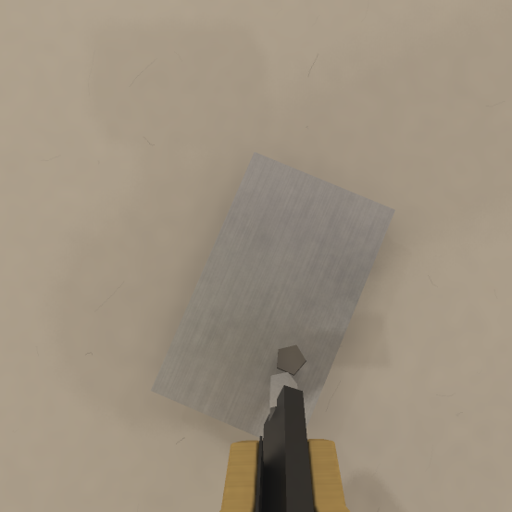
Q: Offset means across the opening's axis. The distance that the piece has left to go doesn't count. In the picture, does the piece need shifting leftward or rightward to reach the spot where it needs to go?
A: It needs shifting rightward.
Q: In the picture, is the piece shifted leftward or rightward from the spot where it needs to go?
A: It's shifted leftward.
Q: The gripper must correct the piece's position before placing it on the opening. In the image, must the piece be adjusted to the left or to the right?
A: To the right
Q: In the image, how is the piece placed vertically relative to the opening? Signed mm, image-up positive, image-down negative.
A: -5.6 mm
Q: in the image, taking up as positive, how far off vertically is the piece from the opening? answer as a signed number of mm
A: -5.6 mm
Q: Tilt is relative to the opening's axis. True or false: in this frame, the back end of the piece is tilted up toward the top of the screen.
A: False
